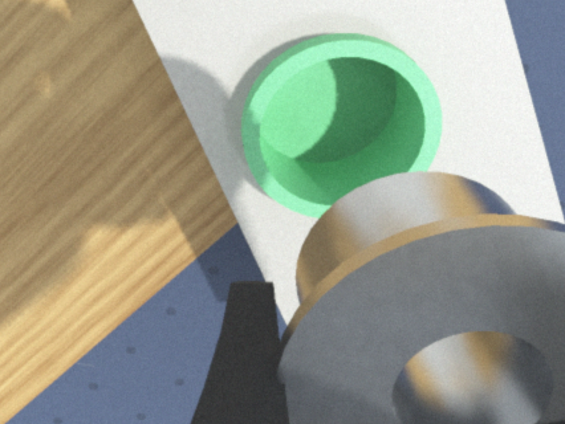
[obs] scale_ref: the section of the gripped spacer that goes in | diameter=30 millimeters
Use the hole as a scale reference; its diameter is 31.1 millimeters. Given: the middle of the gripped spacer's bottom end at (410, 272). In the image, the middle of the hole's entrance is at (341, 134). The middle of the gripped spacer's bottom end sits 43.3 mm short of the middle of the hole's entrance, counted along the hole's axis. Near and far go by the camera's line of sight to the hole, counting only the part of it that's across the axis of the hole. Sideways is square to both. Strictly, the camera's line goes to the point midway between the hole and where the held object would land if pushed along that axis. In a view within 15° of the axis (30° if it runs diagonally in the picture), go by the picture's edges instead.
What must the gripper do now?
It's lined up and straight, so slide it straight in.
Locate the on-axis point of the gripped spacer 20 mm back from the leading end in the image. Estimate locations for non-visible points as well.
(469, 389)
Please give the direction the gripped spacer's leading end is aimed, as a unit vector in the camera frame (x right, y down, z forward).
[0.03, -0.38, 0.92]
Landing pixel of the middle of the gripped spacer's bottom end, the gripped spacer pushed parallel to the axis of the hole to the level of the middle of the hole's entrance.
(340, 134)
